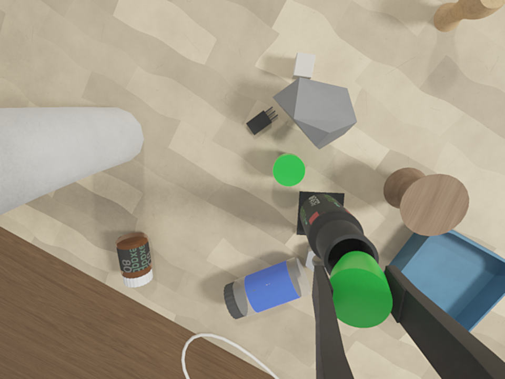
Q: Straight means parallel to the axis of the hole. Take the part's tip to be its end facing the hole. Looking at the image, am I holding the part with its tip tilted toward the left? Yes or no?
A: No
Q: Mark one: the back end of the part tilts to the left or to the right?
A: left
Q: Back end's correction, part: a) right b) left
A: a
